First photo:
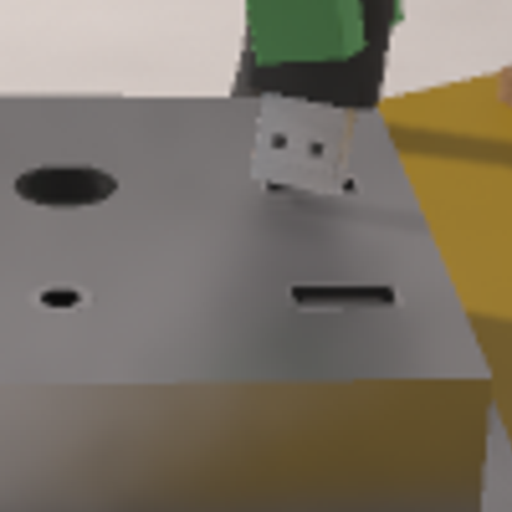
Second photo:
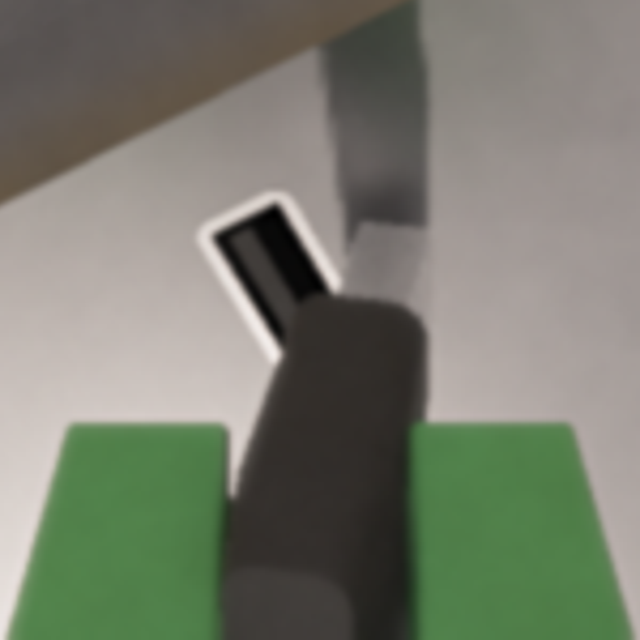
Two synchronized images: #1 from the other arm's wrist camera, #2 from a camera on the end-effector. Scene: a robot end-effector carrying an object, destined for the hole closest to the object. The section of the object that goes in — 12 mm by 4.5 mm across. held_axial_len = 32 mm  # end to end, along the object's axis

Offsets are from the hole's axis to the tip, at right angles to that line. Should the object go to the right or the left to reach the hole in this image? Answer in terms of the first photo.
The right
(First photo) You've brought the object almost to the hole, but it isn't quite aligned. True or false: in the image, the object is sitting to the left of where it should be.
True
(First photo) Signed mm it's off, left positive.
2.1 mm
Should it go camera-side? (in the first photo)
No.
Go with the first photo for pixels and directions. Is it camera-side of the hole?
Yes.
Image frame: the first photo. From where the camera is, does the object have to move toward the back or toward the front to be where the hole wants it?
back
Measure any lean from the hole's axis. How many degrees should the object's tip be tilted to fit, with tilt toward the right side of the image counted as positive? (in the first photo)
6°
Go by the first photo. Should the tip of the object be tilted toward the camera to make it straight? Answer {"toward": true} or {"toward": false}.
{"toward": false}
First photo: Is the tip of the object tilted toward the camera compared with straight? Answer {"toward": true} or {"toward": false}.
{"toward": true}
